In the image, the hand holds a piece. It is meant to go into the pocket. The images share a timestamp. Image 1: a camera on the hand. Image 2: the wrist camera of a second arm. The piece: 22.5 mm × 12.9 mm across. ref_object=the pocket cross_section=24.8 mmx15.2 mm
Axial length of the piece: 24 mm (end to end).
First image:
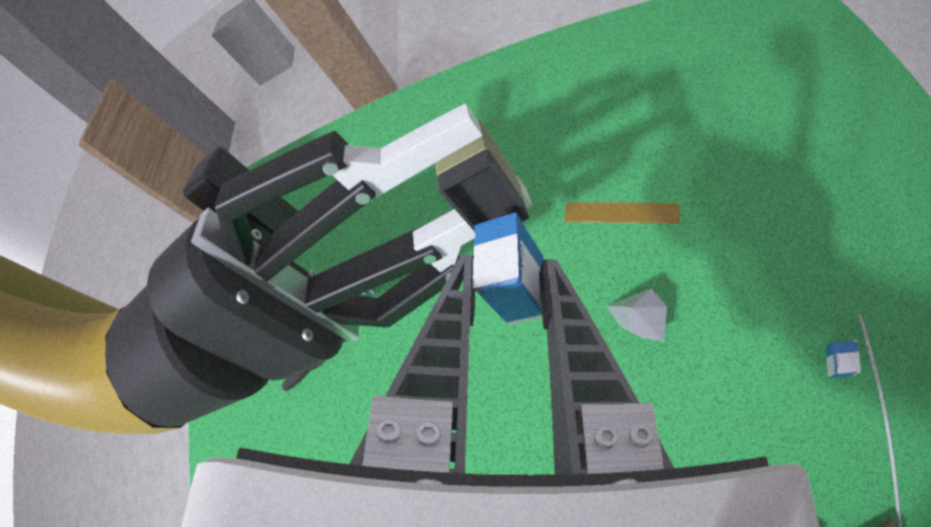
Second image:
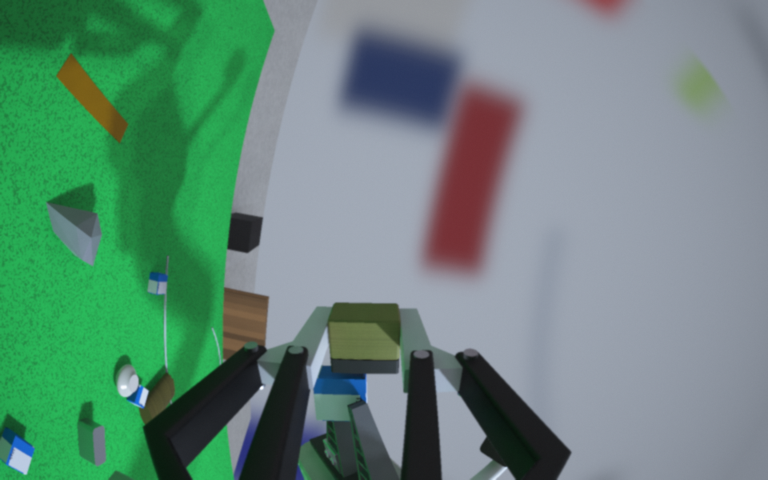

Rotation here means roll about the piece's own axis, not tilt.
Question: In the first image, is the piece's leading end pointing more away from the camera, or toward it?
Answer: away

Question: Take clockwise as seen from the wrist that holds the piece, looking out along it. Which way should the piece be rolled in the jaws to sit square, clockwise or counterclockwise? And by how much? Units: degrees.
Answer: clockwise, 30 degrees

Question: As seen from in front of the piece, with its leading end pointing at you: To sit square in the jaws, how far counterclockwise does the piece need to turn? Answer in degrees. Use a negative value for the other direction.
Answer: 30
